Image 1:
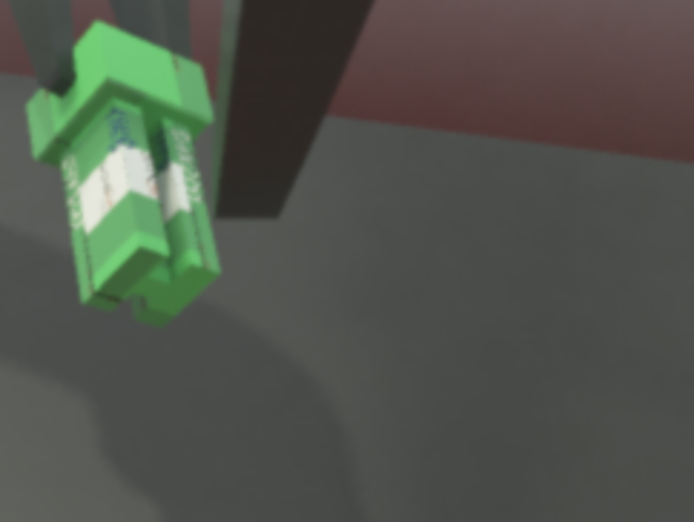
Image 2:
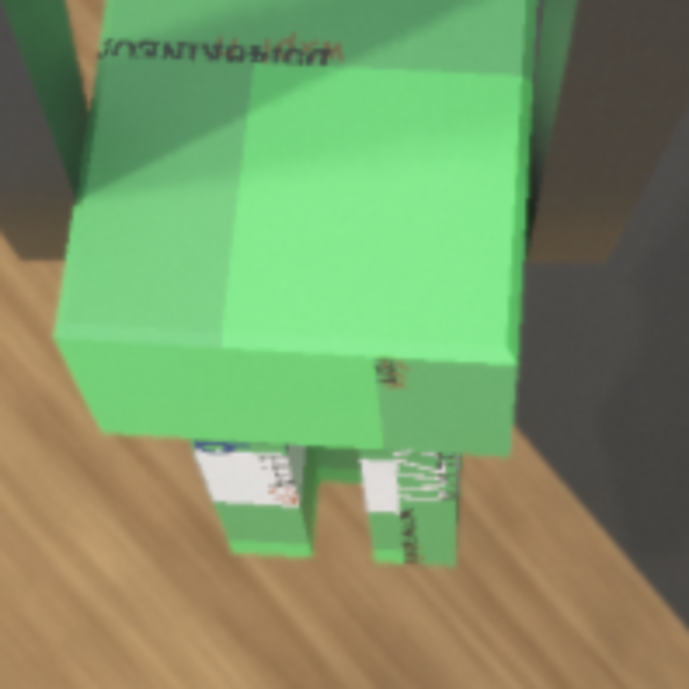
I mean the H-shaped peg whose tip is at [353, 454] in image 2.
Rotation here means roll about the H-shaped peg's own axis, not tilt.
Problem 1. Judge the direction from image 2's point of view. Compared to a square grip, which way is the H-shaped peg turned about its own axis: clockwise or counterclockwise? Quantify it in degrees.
Clockwise, 4.2°
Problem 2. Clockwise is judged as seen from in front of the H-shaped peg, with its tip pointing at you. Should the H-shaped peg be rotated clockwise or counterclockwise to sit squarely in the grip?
Clockwise
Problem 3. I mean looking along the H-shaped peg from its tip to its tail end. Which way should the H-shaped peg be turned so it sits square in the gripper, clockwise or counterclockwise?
Clockwise
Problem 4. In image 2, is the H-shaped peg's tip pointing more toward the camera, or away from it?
Away
